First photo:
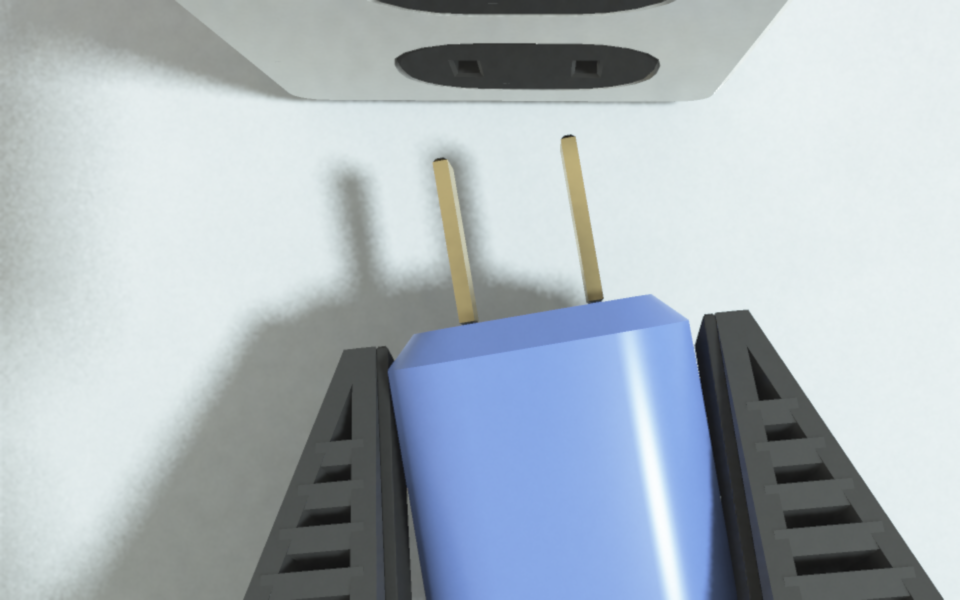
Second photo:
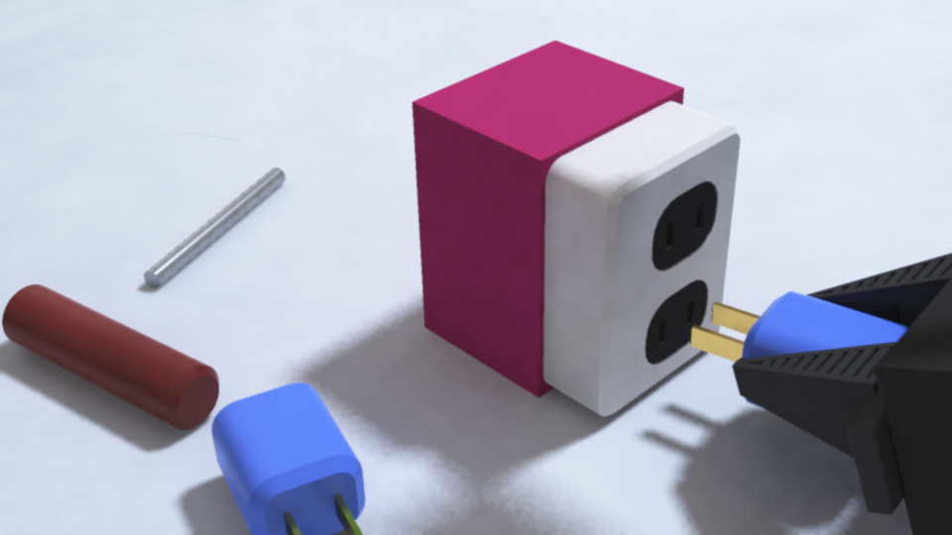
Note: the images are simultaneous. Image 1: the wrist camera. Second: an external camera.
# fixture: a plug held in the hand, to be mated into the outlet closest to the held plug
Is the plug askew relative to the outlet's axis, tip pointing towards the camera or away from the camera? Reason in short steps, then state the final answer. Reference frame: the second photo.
If it were straight, the plug would be seen about 63° from end-on
It's seen about 71° from end-on
Its rear end leans 71 - 63 = 8° away from the camera, so its tip points towards the camera
=> towards
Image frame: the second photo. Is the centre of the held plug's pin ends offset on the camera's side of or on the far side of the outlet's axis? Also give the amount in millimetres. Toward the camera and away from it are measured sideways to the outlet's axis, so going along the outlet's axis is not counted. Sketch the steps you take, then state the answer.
The second photo: tip at x=702, y=323, outlet at x=677, y=322
The first photo: tip at x=504, y=151, outlet at x=526, y=69
Let g be the gap along the axis, d the offset away from the second photo's camera, and s the offset downward in the second photo
s ≈ -2.9 mm
In the second photo it looks 6.0 mm out along the axis: 0.88 g + 0.47 d = 6.0
In the first photo it looks -2.1 mm across the axis (right is positive): 0.77 d - 0.64 s = -2.1
Solving: g = 9.6 mm, d = -5.1 mm
=> camera's side, 5.1 mm
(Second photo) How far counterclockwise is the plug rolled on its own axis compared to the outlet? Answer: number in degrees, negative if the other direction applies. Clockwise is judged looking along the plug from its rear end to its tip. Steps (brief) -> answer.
Across its tip, its midline runs from x=701, y=332 to x=702, y=313
Matched to the outlet, that would run from x=701, y=332 to x=702, y=313
So it's rolled about 0°
=> 0
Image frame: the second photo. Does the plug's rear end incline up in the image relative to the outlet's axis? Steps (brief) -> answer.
Tip at x=702, y=323
20 mm back along its center line: x=771, y=346
If it were straight, that would be at x=764, y=355
The difference has a component of 10.8 px up in the image
At about 3.83 px/mm, that's 10.8 / 3.83 = 2.8 mm
Its rear end leans asin(2.8 / 20) = 8° that way, so its tip points down in the image
=> yes
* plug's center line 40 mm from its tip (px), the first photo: x=572, y=546
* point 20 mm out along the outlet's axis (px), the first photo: x=523, y=258
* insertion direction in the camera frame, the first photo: [0.02, -1.00, 0.00]
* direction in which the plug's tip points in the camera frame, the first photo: [-0.17, -0.99, 0.04]
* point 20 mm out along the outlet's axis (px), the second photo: x=736, y=353
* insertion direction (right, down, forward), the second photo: [-0.70, -0.39, 0.61]
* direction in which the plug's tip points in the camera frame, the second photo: [-0.82, -0.29, 0.50]
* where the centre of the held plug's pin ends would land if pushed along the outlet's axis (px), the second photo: x=674, y=309
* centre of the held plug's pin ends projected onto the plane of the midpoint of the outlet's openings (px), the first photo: x=506, y=56
